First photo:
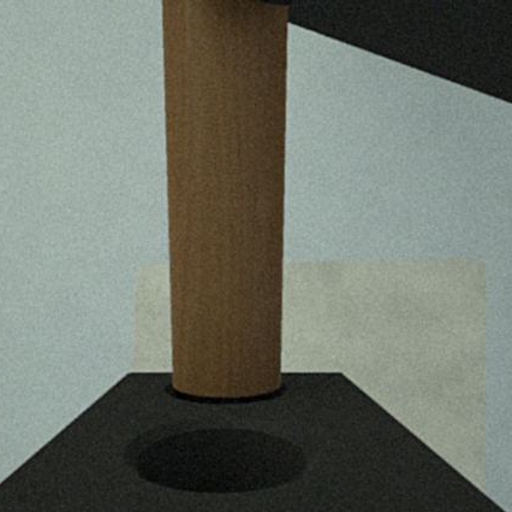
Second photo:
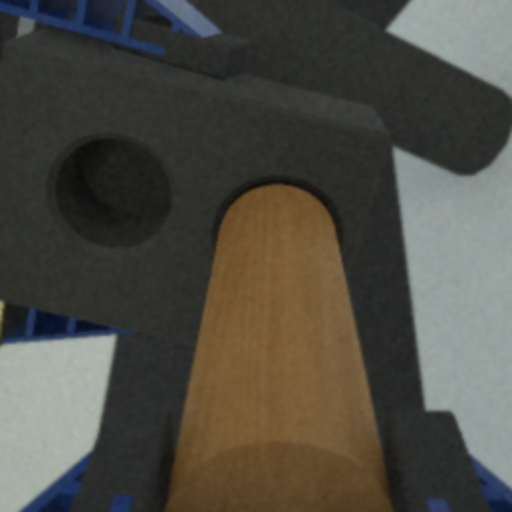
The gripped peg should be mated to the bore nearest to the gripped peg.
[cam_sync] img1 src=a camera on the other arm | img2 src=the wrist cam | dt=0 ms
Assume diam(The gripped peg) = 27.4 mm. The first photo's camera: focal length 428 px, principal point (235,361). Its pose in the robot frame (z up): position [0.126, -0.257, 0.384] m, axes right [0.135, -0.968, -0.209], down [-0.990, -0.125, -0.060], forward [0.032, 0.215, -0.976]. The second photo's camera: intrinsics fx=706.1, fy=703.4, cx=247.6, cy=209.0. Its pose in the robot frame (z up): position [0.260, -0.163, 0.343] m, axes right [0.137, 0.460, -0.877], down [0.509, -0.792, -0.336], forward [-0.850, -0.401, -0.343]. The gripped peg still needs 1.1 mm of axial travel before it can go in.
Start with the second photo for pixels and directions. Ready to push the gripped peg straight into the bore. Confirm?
Yes. It's lined up and straight, so guide it straight in.
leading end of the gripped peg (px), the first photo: (226,382)
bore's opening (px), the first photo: (226,387)
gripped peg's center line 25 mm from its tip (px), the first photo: (226,282)
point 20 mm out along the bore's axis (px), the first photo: (226,308)
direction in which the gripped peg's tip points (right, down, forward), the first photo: [0.00, 0.98, 0.18]
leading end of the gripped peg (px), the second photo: (277,239)
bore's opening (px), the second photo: (277,237)
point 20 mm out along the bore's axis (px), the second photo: (277,273)
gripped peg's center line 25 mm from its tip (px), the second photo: (277,287)
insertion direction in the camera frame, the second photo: [0.04, -0.35, 0.94]
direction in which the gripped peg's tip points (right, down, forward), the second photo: [0.04, -0.35, 0.94]
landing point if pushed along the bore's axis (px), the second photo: (277,238)
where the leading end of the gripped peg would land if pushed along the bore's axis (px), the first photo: (226,387)
